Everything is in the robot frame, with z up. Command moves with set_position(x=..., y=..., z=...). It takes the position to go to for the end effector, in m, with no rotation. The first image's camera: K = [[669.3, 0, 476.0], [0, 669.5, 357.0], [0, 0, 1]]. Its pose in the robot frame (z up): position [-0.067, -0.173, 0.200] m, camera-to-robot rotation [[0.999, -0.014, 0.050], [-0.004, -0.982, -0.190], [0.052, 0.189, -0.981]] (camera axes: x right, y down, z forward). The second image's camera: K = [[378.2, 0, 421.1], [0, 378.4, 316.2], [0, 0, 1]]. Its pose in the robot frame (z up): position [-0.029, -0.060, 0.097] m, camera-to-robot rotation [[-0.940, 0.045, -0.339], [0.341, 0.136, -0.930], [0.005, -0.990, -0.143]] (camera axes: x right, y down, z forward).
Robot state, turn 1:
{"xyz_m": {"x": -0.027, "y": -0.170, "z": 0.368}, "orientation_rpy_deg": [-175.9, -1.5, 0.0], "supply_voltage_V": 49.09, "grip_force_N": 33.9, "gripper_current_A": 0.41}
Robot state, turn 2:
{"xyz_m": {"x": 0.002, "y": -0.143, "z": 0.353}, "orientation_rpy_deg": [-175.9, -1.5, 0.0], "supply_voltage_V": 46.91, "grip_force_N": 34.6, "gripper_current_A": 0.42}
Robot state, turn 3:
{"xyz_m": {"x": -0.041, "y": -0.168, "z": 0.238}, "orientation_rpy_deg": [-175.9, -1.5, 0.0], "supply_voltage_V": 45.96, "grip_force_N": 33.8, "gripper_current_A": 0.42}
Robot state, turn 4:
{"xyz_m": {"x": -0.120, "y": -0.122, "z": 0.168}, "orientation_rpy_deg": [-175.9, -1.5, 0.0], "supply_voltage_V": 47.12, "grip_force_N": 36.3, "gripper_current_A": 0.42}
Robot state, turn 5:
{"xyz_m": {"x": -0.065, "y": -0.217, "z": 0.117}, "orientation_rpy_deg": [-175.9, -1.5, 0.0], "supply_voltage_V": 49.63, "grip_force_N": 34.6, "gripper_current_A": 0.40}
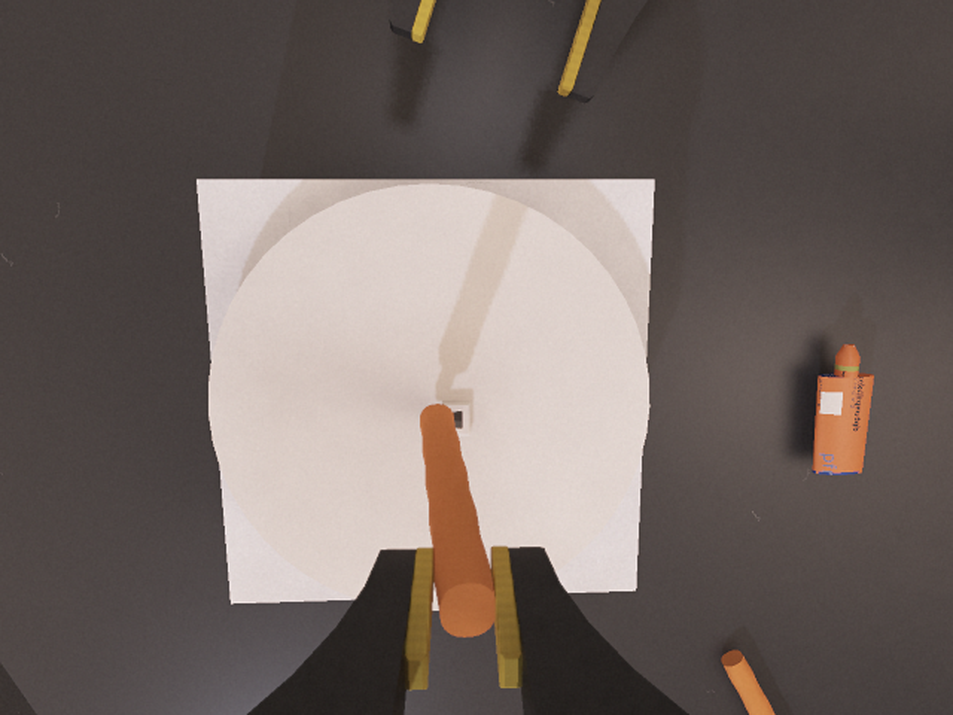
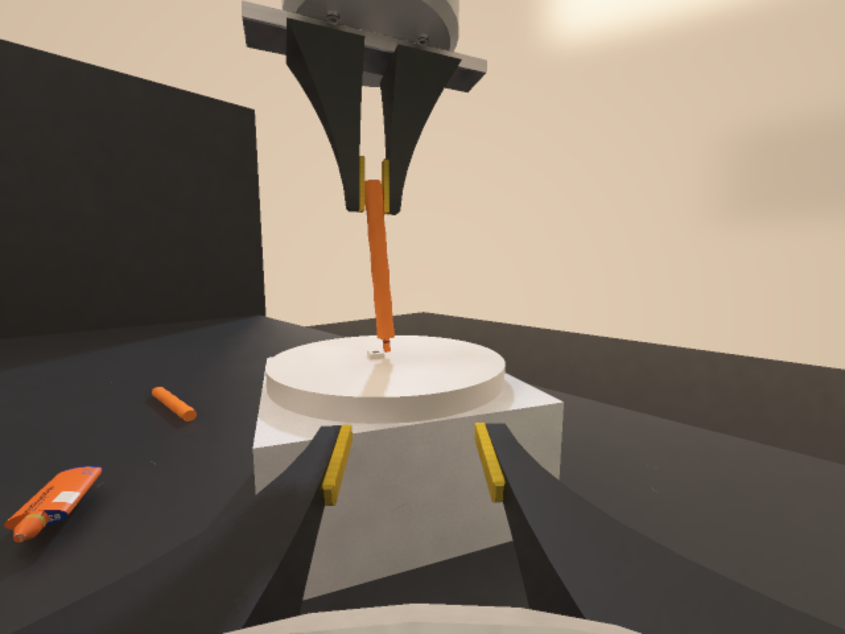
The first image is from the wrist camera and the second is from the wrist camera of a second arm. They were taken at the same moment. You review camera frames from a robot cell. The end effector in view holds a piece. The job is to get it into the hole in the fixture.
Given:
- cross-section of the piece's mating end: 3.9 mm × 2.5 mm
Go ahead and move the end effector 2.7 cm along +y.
set_position(x=-0.065, y=-0.190, z=0.117)
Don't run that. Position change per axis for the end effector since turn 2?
{"x": -0.067, "y": -0.074, "z": -0.236}
